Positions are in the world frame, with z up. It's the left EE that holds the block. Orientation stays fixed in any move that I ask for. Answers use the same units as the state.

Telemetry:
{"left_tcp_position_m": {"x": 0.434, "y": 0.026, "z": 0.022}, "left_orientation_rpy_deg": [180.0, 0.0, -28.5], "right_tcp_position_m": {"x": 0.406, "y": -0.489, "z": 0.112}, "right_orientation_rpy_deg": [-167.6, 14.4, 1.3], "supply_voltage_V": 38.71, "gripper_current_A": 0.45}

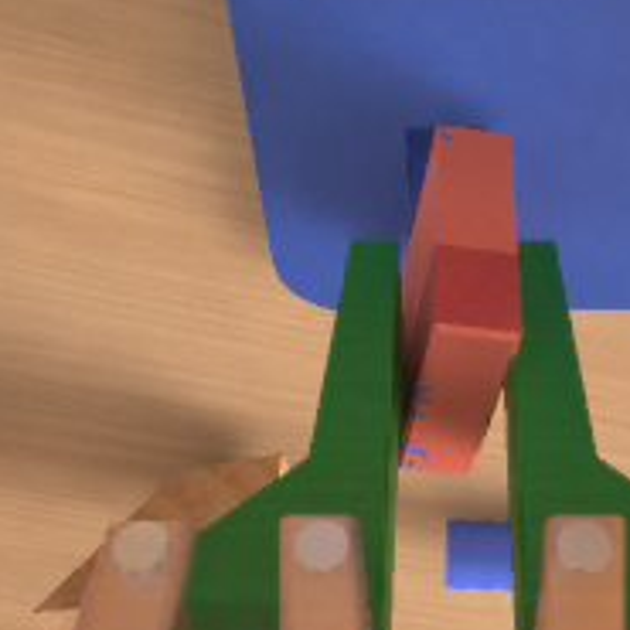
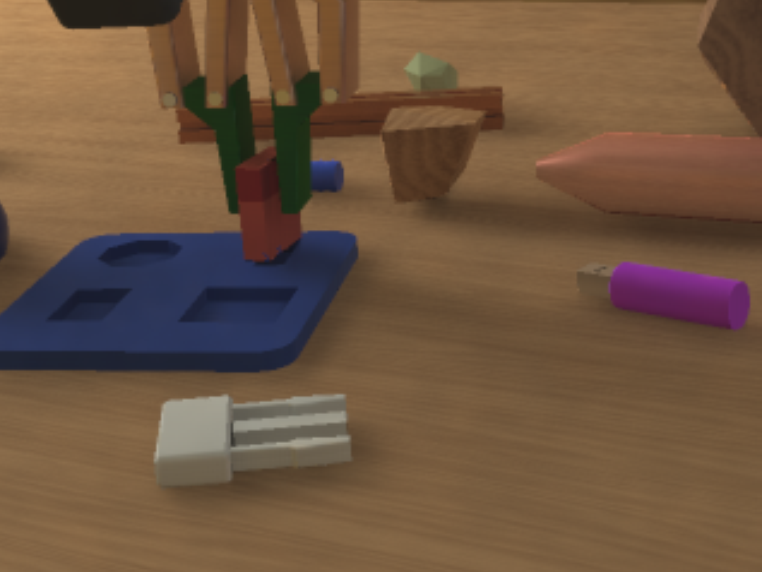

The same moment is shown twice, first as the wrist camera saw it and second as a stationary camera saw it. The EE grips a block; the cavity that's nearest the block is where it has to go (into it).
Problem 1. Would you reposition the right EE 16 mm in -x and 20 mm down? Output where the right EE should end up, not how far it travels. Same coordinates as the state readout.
{"x": 0.390, "y": -0.489, "z": 0.092}
